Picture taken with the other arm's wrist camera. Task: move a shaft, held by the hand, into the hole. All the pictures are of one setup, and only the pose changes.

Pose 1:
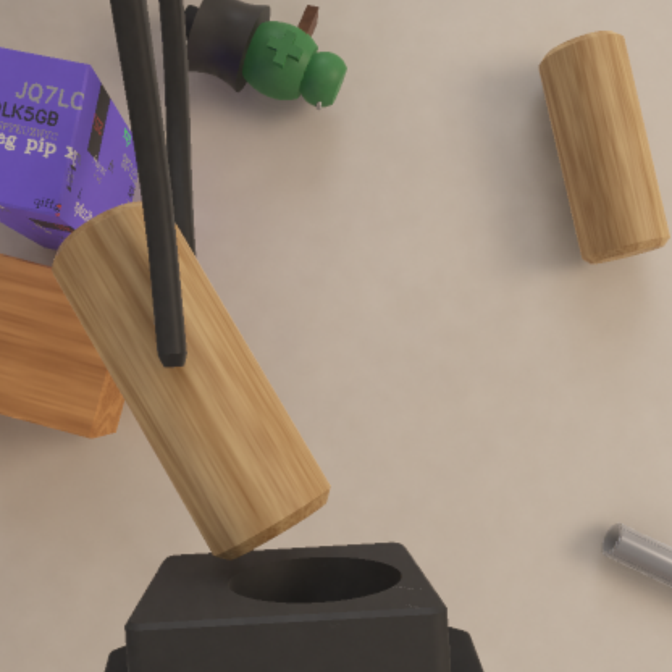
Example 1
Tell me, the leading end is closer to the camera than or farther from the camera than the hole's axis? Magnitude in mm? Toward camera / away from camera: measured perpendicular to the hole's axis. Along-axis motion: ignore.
Farther, 4.0 mm
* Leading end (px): (278, 530)
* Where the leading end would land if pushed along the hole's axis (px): (281, 573)

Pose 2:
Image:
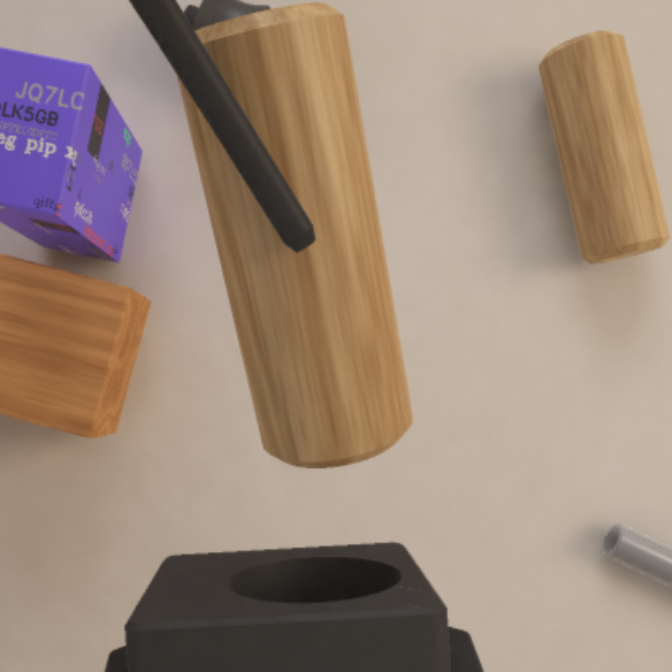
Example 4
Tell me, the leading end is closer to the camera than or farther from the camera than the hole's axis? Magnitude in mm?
Closer, 9.9 mm
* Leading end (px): (339, 440)
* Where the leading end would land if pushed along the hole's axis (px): (348, 592)

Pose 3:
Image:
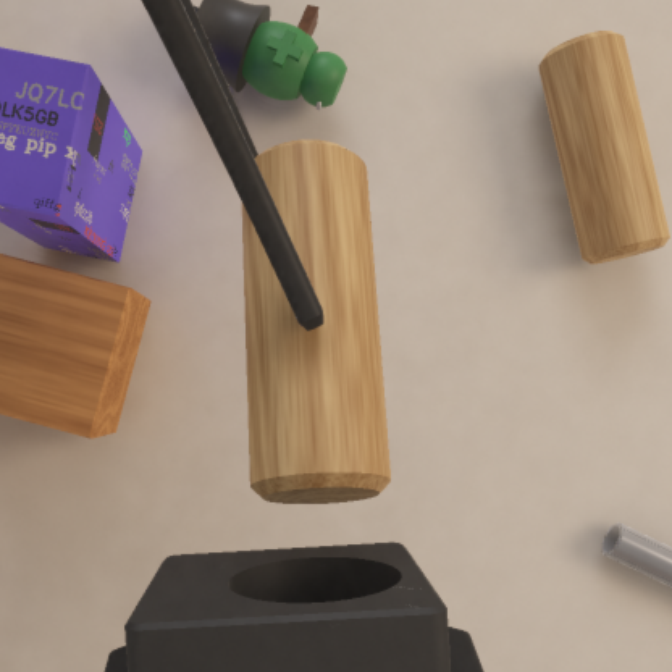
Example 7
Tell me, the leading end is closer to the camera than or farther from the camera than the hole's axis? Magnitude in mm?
Closer, 1.0 mm
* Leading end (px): (321, 496)
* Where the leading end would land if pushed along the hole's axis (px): (326, 578)

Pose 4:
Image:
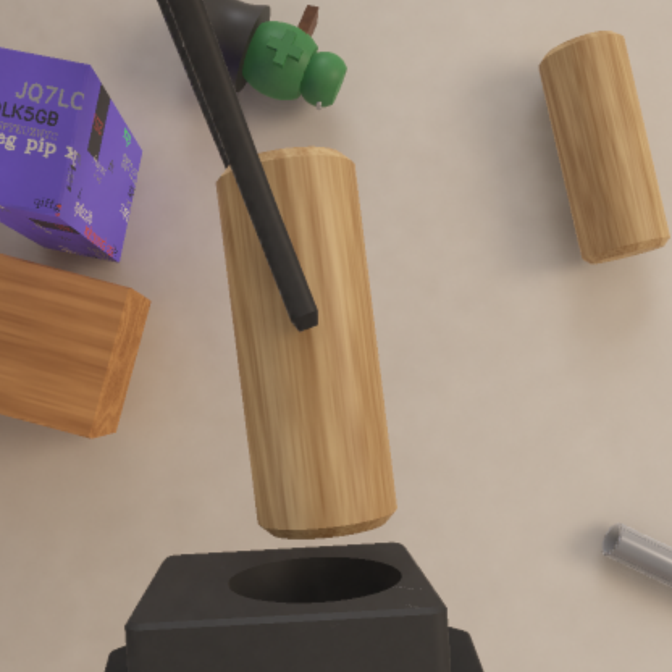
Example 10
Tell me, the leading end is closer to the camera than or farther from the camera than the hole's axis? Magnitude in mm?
Farther, 0.4 mm
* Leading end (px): (328, 526)
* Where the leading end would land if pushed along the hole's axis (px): (331, 576)

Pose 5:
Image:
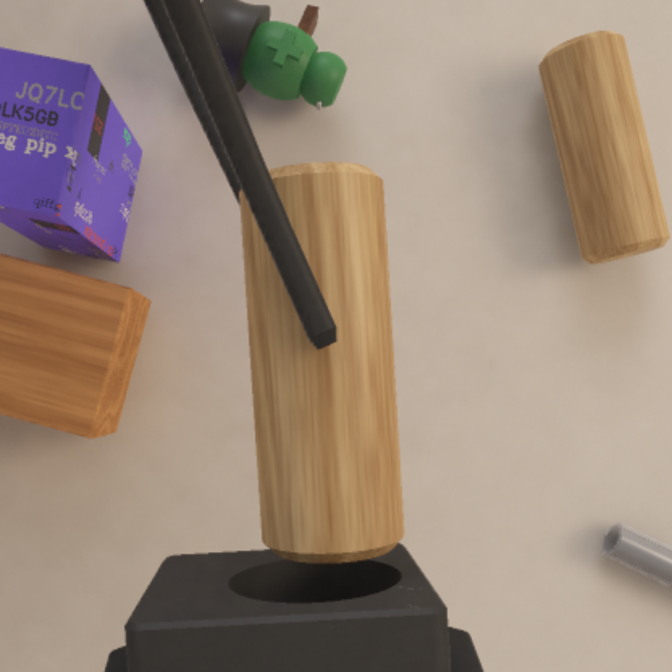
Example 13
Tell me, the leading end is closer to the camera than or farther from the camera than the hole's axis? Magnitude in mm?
Closer, 1.5 mm
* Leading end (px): (333, 547)
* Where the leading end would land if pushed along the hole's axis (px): (335, 579)

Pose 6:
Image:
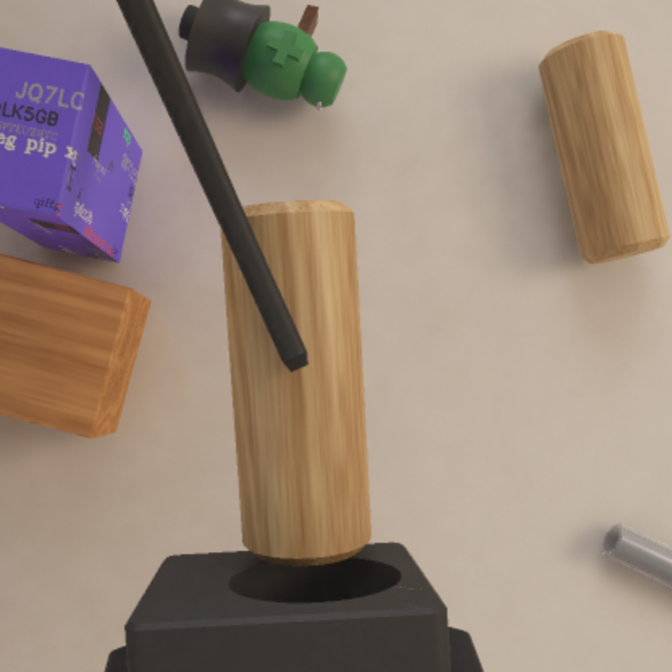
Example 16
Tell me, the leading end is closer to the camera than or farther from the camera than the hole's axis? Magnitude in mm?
Farther, 12.0 mm
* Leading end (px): (307, 547)
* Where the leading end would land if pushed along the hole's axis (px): (308, 561)

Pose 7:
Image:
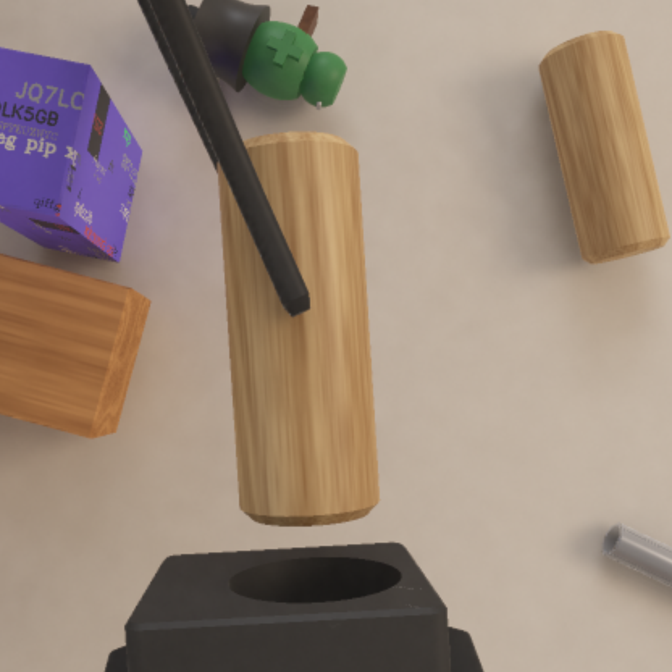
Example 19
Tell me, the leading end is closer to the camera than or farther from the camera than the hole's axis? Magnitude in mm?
0.0 mm
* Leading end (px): (310, 514)
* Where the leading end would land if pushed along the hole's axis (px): (314, 577)

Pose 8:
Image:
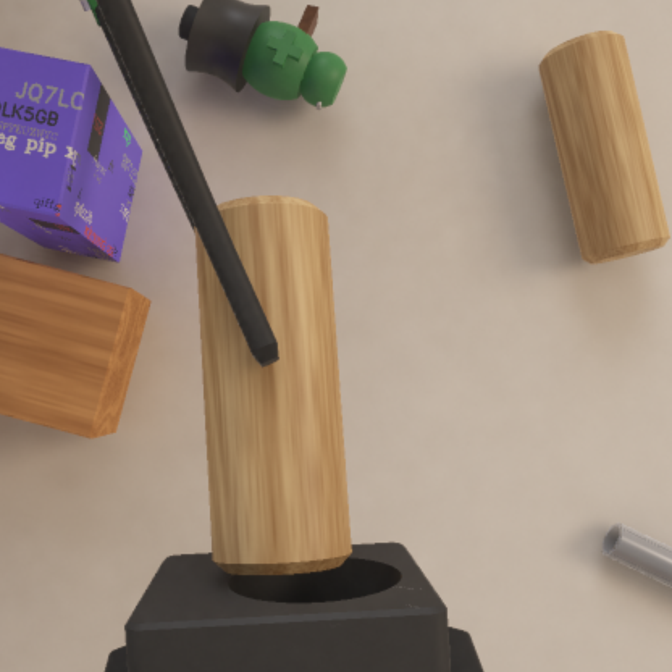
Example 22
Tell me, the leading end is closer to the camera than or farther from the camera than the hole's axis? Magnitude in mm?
Farther, 0.1 mm
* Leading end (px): (282, 567)
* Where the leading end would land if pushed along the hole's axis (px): (283, 579)
